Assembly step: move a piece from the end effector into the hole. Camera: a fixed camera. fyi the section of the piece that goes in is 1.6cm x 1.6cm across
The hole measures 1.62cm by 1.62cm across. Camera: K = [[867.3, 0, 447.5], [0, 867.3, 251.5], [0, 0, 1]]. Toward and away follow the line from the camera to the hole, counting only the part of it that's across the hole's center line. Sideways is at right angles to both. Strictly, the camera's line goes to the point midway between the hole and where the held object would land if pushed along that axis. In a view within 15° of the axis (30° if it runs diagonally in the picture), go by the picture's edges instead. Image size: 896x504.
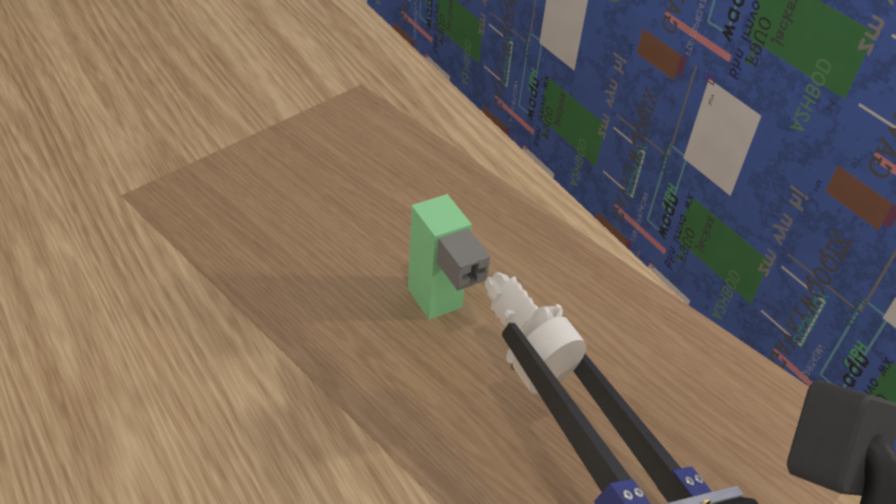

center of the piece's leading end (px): (493, 279)
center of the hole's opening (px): (474, 273)
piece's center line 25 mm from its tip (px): (514, 309)
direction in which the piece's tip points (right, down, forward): [-0.47, -0.66, 0.58]
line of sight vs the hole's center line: 55°
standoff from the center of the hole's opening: 5.2 mm
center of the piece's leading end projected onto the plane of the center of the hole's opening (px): (488, 273)

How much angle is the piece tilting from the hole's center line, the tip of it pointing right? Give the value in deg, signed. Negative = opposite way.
1

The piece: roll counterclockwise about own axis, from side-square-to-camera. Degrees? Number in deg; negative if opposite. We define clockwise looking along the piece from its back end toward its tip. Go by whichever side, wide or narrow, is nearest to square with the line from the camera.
34

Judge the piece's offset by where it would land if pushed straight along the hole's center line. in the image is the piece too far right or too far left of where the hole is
too far right

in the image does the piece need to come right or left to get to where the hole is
left

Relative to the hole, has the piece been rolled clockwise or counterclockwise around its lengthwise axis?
clockwise

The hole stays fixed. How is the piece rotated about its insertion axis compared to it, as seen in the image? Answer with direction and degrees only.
clockwise 26 degrees

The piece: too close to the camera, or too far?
Too far

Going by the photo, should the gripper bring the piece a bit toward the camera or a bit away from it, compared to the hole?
A bit toward the camera, 8.9 mm.
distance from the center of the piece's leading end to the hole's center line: 11.2 mm
